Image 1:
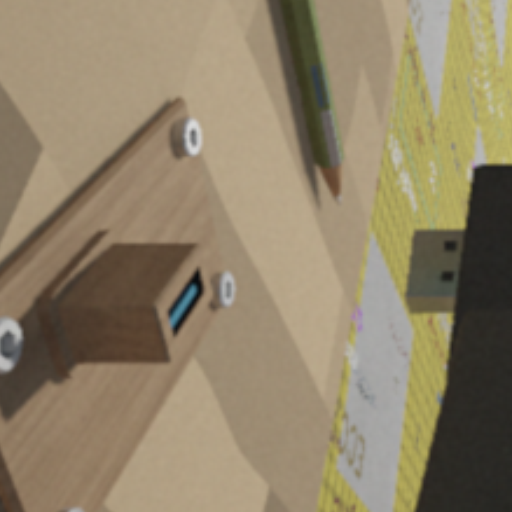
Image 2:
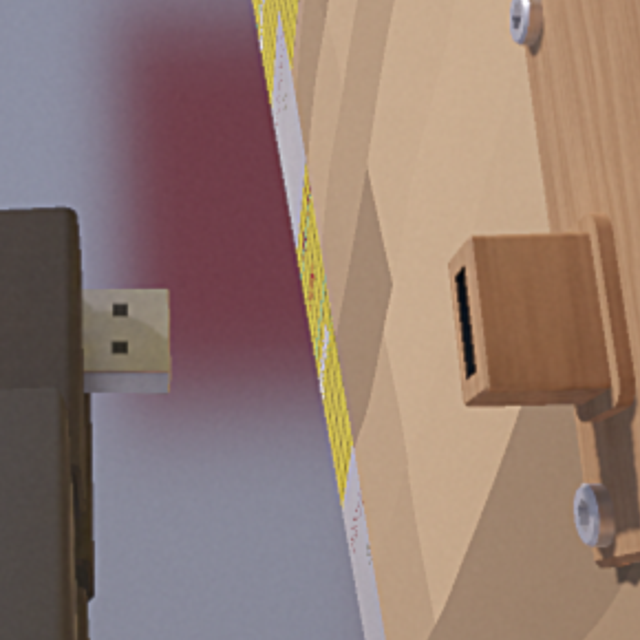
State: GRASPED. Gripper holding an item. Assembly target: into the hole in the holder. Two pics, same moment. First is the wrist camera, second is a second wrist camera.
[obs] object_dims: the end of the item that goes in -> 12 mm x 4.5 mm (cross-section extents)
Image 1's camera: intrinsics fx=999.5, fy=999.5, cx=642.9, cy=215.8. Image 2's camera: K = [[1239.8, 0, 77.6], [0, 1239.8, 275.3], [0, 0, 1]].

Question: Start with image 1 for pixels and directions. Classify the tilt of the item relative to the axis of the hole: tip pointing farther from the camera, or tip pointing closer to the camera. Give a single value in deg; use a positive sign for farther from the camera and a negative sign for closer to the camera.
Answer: -2

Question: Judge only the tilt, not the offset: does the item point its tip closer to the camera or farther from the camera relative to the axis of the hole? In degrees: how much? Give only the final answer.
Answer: 2° closer

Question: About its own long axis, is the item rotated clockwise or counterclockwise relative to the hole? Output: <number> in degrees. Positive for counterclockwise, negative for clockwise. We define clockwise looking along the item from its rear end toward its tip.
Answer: 22

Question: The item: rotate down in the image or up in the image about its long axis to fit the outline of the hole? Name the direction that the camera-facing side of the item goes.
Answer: Up

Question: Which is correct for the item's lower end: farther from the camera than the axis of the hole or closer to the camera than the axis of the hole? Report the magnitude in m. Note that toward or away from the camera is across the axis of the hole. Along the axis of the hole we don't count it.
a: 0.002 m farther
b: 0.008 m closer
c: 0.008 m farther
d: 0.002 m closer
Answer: d
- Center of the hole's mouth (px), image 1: (187, 300)
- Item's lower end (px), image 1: (410, 271)
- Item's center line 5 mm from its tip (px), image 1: (445, 270)
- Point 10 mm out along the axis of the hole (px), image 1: (256, 300)
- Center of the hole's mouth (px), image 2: (465, 322)
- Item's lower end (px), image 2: (169, 340)
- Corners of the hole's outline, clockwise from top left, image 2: (464, 263), (477, 372), (466, 381), (454, 276)
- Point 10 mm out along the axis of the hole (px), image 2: (374, 325)
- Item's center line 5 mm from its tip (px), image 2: (126, 340)
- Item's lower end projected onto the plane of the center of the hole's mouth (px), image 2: (455, 331)
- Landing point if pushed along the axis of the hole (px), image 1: (180, 272)

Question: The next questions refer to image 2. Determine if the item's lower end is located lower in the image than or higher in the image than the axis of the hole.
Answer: Lower

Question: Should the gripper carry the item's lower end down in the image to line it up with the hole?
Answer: No
